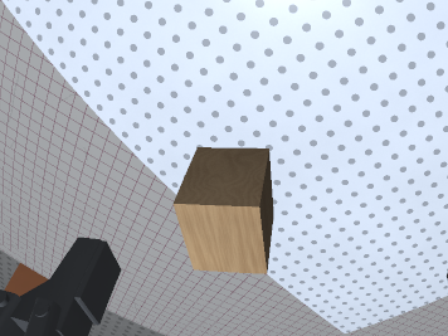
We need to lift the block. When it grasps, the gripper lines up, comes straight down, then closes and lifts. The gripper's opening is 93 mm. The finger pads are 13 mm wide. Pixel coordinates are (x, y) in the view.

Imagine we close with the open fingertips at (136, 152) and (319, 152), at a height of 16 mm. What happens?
A finger catches its edge, and pushes it aside.
